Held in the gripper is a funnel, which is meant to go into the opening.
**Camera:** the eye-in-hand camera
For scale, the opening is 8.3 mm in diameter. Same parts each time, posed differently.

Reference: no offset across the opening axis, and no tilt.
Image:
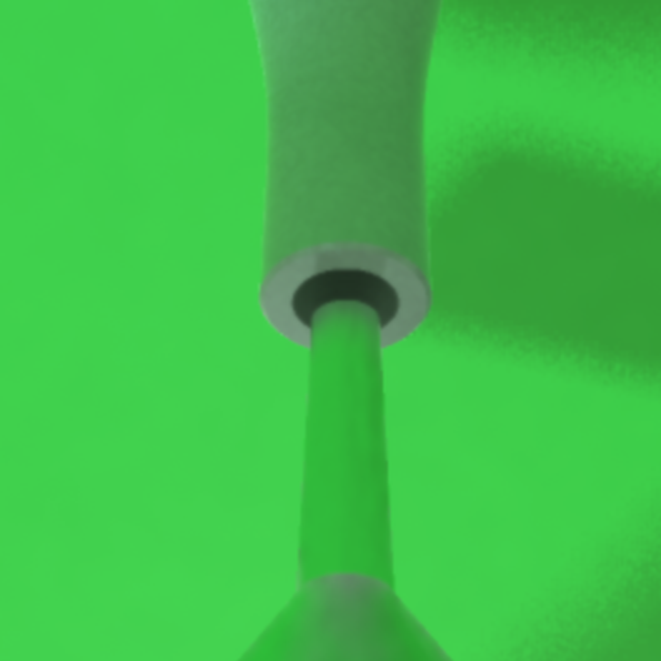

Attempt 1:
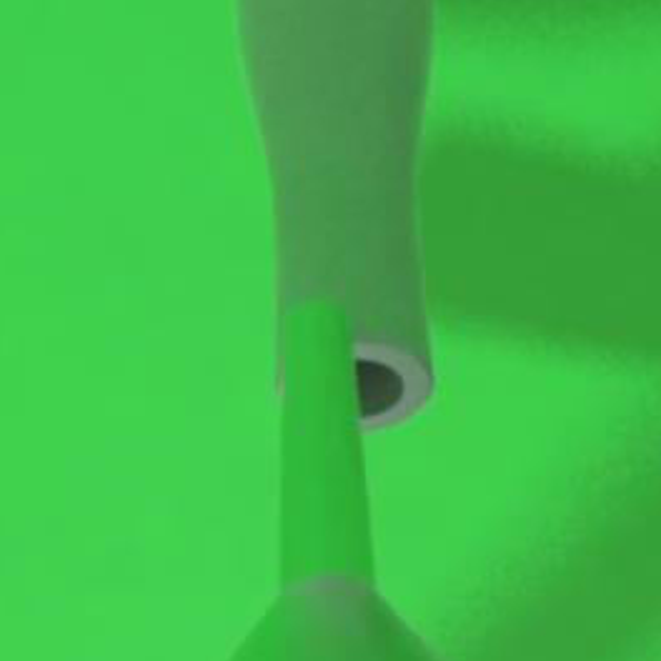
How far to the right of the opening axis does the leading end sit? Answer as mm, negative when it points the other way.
-3
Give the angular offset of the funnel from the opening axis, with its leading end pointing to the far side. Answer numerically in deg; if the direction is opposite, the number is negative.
0
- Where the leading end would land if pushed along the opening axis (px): [316, 301]

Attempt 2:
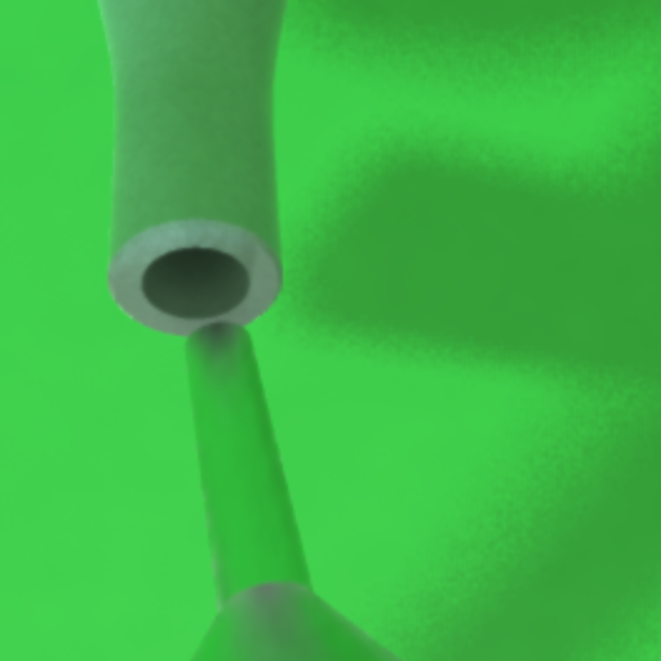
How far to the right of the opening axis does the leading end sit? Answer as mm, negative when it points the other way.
2
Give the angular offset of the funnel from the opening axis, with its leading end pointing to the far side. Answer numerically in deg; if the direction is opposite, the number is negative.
2
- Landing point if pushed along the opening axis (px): [217, 317]

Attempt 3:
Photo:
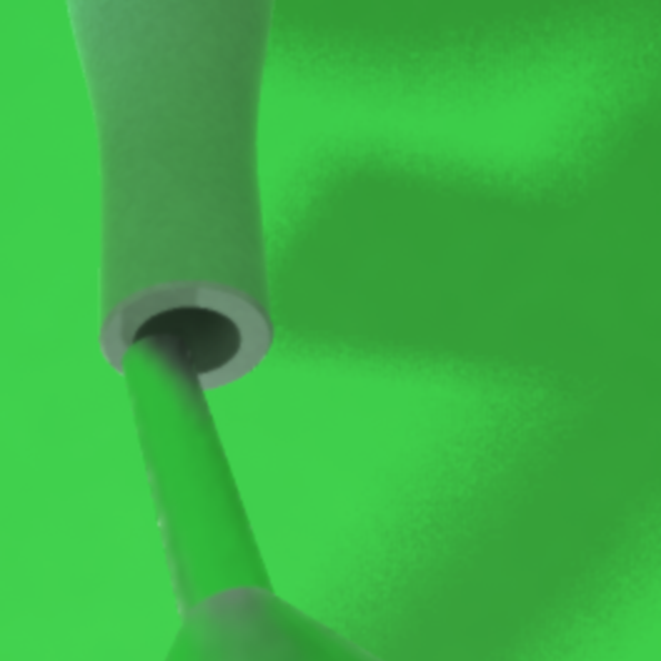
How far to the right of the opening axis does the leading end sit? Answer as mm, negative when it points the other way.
-2
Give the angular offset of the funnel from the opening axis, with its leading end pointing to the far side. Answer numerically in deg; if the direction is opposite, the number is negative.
2
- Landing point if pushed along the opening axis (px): [155, 351]

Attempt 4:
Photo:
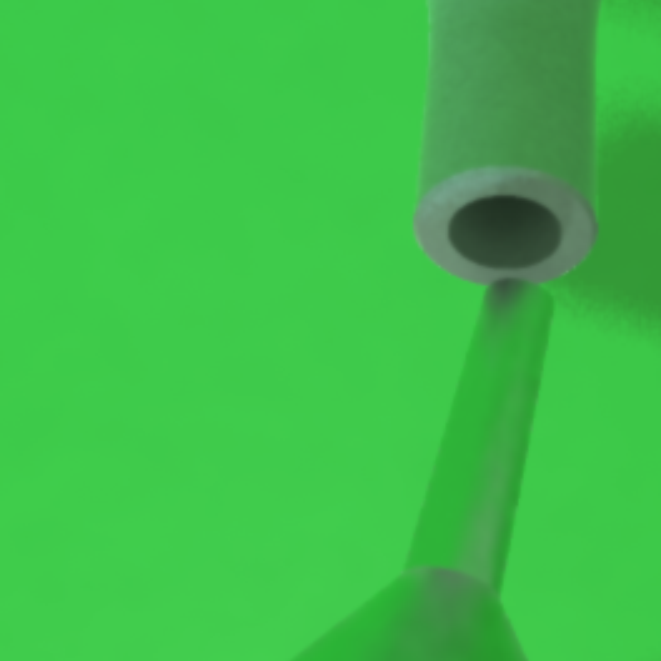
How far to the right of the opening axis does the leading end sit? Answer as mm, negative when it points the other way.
1
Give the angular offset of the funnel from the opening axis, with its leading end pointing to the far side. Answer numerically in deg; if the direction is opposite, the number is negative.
-3
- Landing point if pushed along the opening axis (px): [520, 272]

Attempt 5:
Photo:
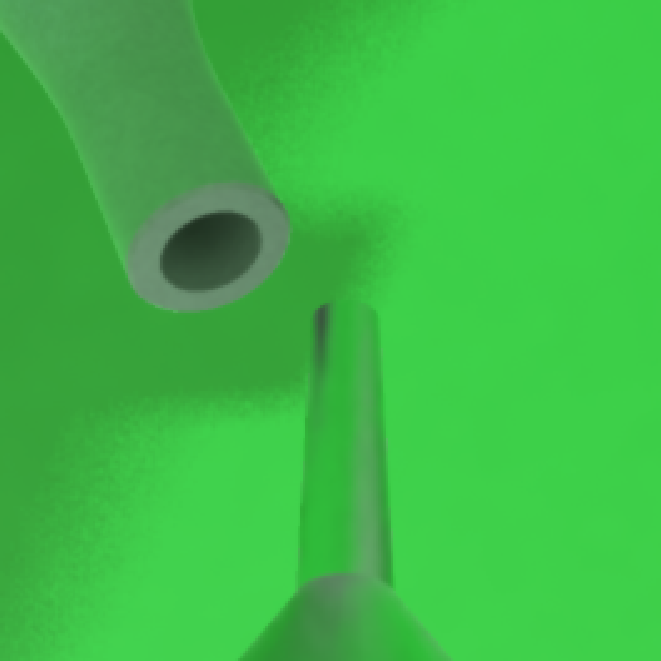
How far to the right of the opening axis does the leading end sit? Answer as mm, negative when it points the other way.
7
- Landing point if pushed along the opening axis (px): [308, 250]

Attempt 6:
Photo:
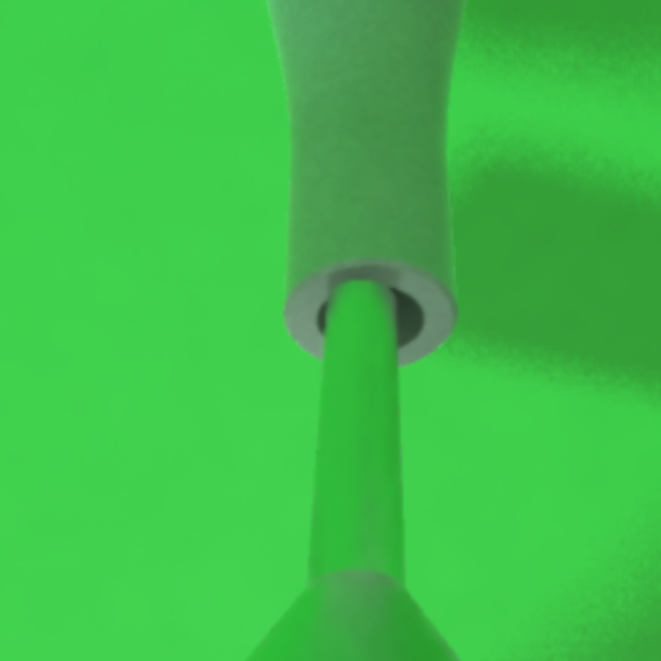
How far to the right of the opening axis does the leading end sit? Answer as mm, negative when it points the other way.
-1
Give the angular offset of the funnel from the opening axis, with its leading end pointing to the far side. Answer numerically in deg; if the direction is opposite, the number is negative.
-4
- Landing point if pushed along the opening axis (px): [361, 297]

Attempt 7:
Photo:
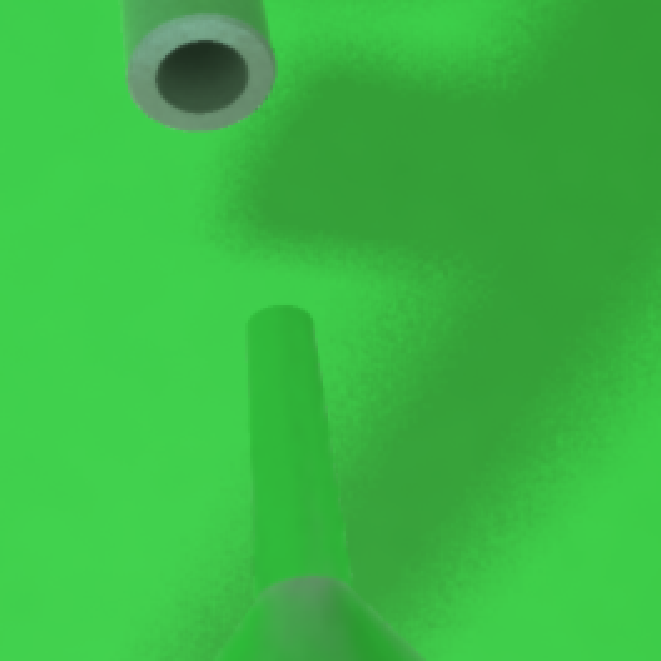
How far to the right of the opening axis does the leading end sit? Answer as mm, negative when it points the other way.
3
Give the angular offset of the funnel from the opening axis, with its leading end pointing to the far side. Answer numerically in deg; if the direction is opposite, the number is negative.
-2
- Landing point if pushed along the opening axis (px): [239, 90]
